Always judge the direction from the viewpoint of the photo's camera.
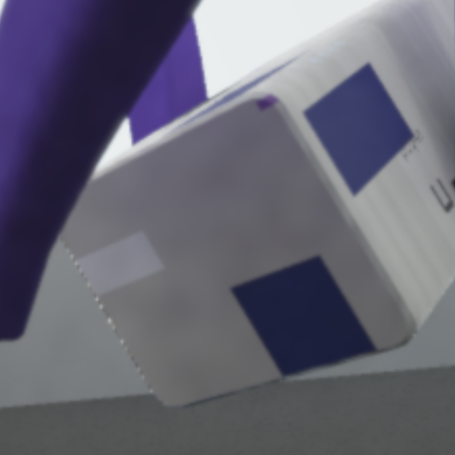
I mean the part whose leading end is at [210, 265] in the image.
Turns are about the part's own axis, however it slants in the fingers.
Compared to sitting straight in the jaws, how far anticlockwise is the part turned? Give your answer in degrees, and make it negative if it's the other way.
14
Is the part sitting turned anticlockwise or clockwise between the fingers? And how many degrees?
Anticlockwise, 14°
